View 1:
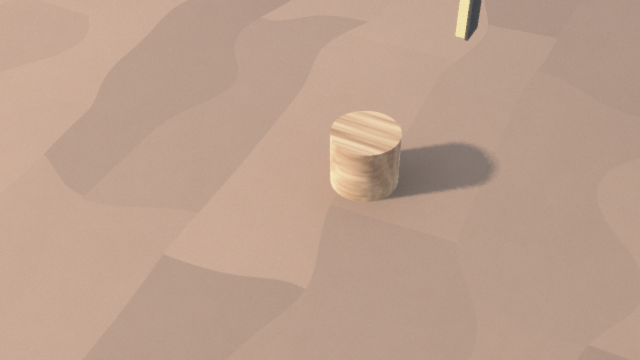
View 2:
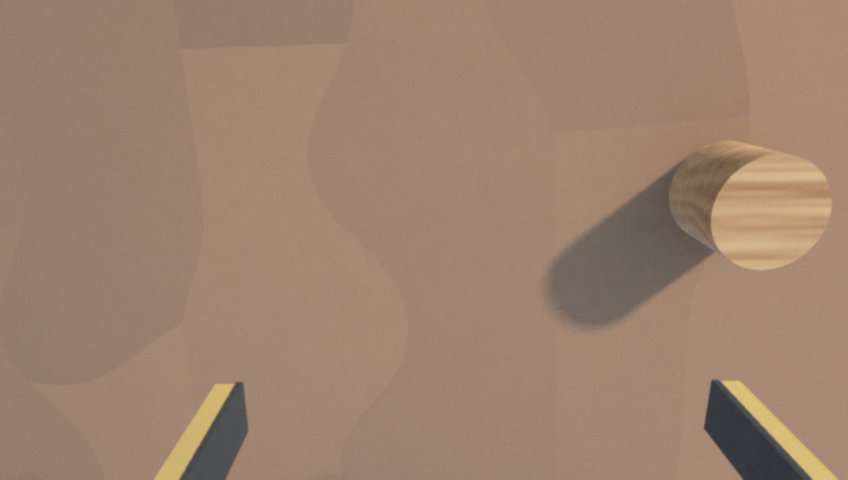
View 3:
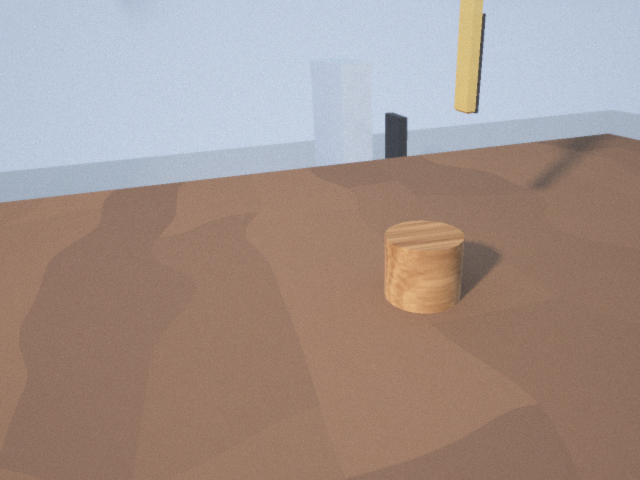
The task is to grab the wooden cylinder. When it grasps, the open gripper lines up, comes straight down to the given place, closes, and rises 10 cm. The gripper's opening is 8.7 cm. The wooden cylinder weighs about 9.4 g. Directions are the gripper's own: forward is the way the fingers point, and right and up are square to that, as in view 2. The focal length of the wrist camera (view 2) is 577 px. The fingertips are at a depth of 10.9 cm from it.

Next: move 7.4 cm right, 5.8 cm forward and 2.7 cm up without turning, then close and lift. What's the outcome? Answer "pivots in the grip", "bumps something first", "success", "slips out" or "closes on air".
success

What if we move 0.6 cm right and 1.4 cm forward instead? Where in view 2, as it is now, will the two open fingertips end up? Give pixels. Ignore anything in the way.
(295, 369) and (705, 366)
